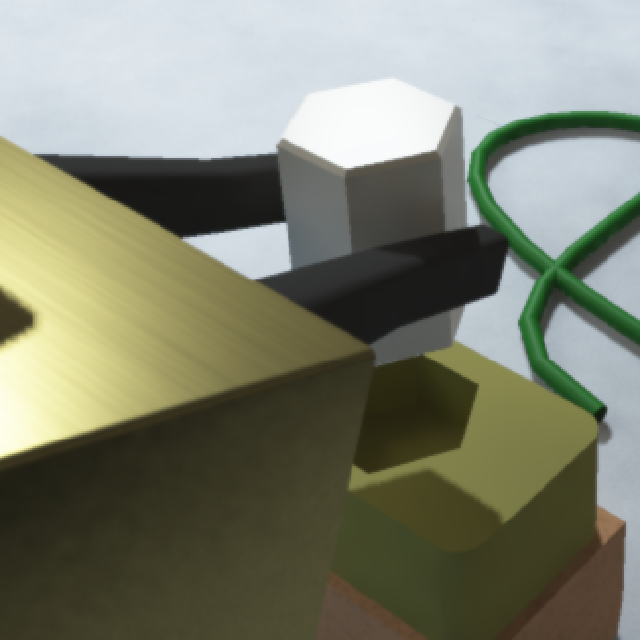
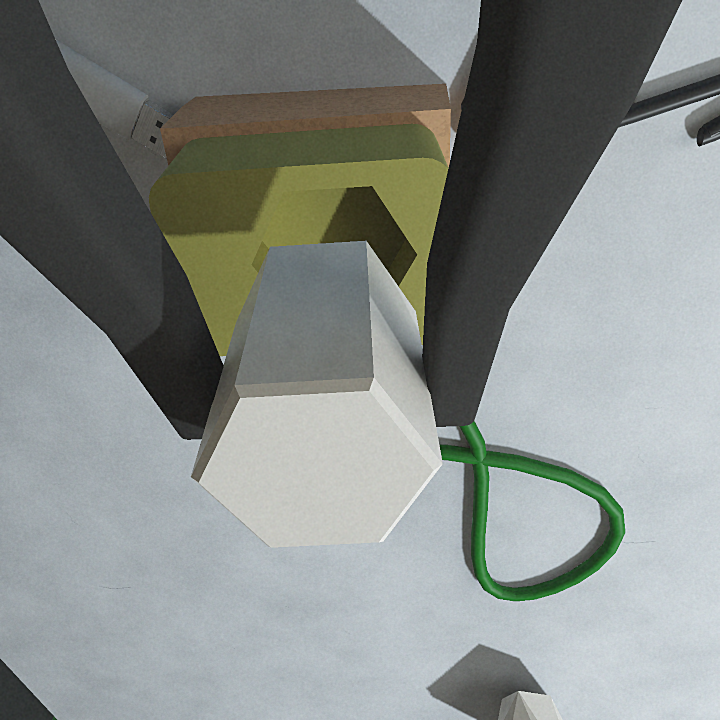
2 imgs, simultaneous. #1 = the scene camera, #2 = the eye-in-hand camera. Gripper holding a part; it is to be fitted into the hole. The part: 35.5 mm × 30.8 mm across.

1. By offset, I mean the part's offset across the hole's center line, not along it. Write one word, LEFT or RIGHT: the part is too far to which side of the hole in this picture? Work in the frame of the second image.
LEFT
